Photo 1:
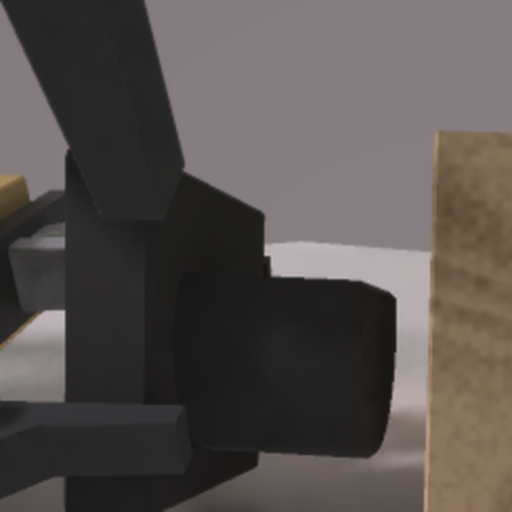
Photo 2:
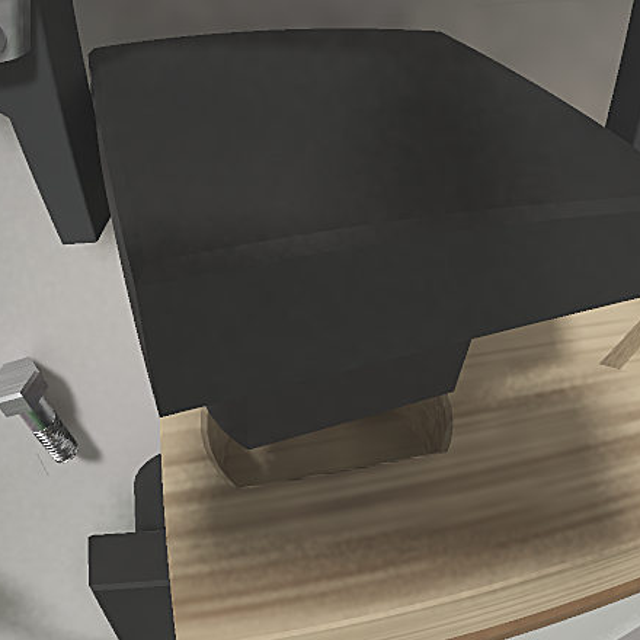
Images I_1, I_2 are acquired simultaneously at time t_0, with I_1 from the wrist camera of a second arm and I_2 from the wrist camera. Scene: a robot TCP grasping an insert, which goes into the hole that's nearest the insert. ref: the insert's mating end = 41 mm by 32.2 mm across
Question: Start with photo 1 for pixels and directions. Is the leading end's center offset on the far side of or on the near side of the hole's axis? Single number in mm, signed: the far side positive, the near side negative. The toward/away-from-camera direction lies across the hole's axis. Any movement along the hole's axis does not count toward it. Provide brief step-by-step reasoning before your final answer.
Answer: Photo 1: leading end at [381, 350], hole at [433, 351]
Photo 2: leading end at [326, 370], hole at [326, 409]
Let g be the gap along the axis, d the offset away from photo 1's camera, and s the offset downward in photo 1
s ≈ 0.1 mm
In photo 1 it looks 9.8 mm out along the axis: 1.0 g - 0.03 d = 9.8
In photo 2 it looks 0.0 mm across the axis (right is positive): 0.92 d - 0.4 s = 0.0
Solving: g = 9.8 mm, d = 0.0 mm
Final answer: 0.0
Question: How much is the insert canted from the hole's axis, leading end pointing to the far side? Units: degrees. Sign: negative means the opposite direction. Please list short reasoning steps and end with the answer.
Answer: Leading end at [381, 350]
30 mm back along its center line: [225, 342]
If it were straight, that would be at [221, 344]
The difference has a component of 3.3 px to the far side
At about 1.48 px/mm, that's 3.3 / 1.48 = 2.2 mm
Its tail end leans asin(2.2 / 30) = 4° that way, so its leading end points to the near side
Final answer: -4
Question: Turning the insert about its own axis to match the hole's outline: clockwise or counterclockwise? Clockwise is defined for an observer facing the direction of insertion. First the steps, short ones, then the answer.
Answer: Across its leading end, its midline runs from [377, 429] to [384, 269]
Matched to the hole, that would run from [380, 426] to [382, 270]
So it's rolled about 11° counterclockwise
Final answer: Clockwise
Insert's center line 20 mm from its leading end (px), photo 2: [338, 268]
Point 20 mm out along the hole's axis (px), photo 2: [327, 323]
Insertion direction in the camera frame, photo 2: [-0.04, 0.67, 0.74]
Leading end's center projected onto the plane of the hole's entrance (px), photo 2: [326, 409]
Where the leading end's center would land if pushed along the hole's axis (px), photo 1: [433, 352]
